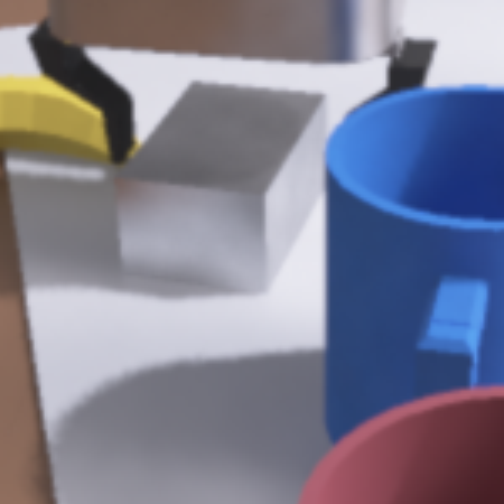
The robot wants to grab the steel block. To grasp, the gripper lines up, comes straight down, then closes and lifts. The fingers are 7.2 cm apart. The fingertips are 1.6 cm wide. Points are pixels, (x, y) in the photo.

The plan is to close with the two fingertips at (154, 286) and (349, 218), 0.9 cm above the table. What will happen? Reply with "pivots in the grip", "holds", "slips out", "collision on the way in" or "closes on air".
slips out
